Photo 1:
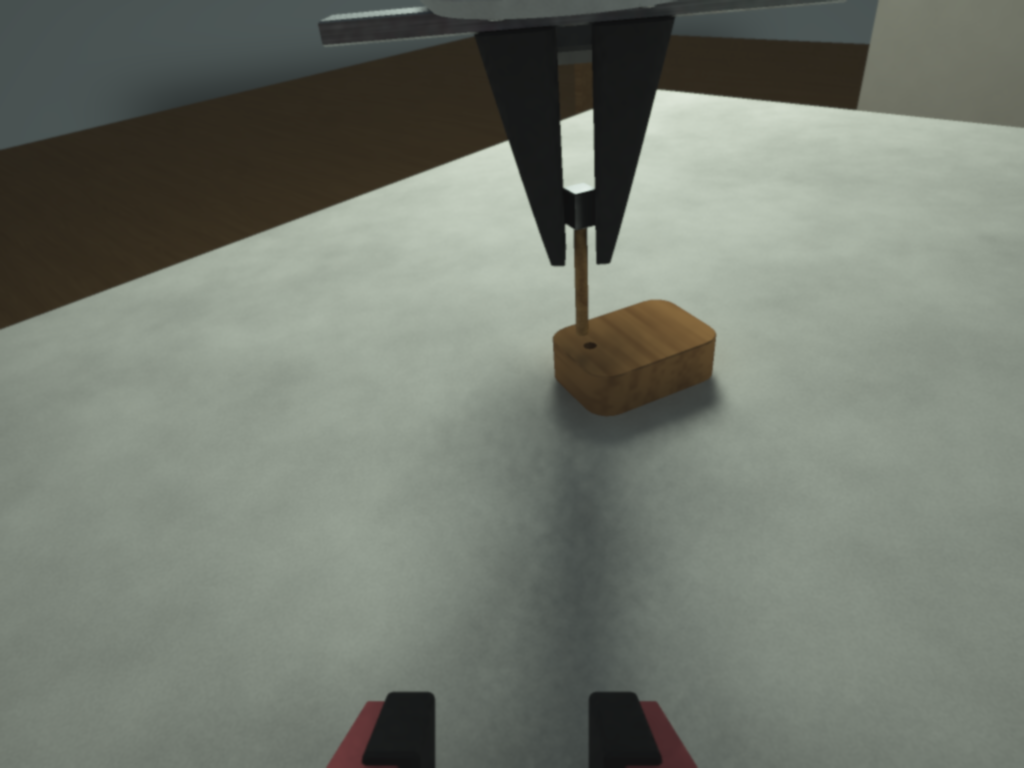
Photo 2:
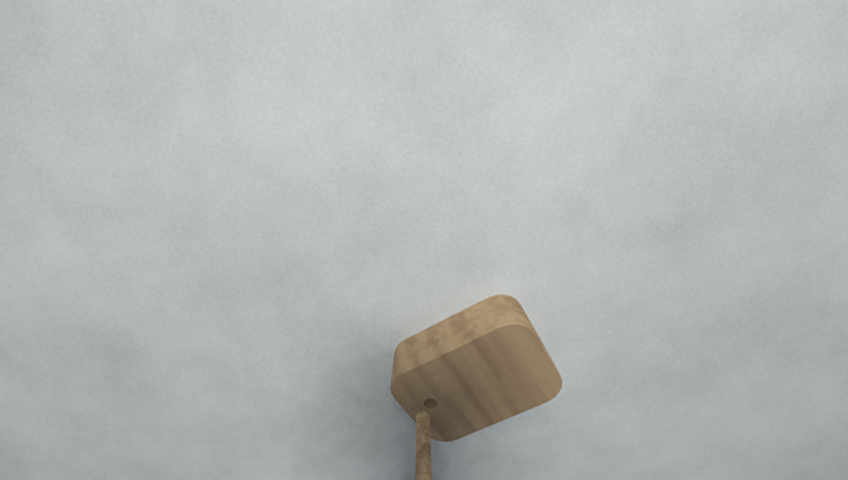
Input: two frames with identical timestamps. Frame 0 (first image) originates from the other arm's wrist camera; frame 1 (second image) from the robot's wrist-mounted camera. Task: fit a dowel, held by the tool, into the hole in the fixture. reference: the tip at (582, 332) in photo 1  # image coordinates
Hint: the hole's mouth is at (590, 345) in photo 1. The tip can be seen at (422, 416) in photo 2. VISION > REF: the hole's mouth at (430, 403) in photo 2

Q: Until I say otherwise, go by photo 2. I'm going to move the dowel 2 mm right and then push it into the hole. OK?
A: Yes. It's already straight, so go ahead.
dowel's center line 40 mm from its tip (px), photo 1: (580, 218)
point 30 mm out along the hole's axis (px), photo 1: (588, 264)
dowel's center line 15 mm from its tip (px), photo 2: (423, 467)
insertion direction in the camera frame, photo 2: [-0.01, -0.36, 0.93]
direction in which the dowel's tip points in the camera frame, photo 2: [-0.01, -0.35, 0.94]
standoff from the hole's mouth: 5 mm
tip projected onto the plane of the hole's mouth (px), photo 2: (422, 402)
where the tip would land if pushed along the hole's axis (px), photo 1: (582, 345)
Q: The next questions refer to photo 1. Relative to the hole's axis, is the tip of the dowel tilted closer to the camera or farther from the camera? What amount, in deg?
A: 0 deg
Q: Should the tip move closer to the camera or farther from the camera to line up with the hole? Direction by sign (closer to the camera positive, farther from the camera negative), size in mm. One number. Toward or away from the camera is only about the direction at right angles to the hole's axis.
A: 0
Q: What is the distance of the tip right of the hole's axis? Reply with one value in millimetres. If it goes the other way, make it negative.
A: -2
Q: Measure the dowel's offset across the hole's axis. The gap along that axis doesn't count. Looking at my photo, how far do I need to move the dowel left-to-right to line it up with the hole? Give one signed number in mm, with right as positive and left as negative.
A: +2 mm
